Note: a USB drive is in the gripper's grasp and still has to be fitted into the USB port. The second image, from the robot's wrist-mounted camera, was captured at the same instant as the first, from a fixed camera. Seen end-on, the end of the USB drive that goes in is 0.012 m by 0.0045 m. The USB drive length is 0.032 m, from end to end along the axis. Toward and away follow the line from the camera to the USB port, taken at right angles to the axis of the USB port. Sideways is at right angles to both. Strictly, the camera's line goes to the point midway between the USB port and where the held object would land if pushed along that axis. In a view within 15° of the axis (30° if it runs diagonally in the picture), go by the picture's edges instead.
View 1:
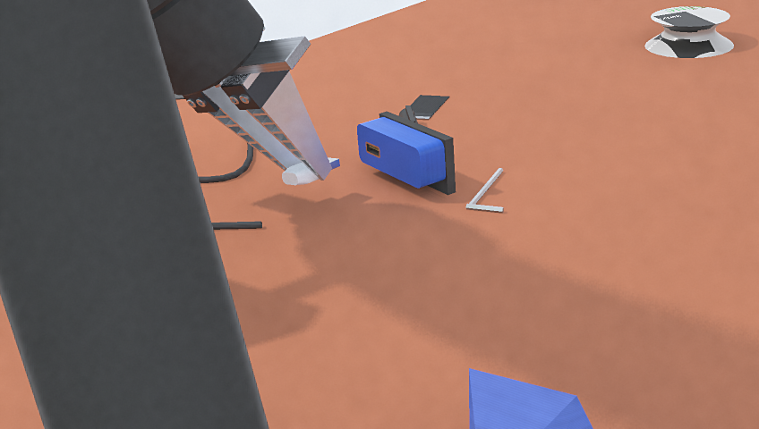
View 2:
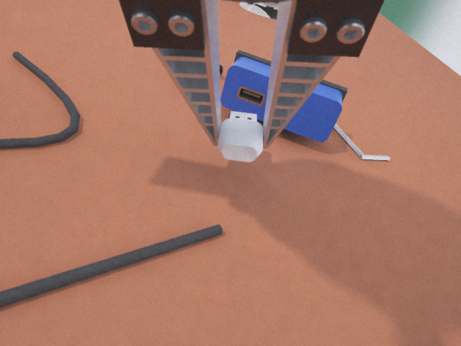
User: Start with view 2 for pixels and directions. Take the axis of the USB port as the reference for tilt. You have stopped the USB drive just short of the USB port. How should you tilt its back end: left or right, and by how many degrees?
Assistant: Left, 10°

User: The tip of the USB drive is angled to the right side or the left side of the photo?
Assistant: It is angled to the left side.

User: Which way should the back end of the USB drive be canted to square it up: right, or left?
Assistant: It should be canted left.

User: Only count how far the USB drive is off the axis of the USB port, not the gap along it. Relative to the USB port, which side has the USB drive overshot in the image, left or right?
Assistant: Right

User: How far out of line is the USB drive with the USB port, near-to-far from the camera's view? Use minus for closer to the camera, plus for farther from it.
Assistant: -2.1 mm

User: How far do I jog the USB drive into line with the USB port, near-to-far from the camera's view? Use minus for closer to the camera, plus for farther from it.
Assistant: +2.1 mm

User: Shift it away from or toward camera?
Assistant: Away

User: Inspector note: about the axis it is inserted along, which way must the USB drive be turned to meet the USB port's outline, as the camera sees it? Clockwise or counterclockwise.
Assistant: clockwise

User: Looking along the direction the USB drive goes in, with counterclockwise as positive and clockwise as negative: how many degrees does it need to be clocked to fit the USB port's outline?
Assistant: -9°

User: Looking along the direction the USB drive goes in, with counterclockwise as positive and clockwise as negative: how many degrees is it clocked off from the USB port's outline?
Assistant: 9°
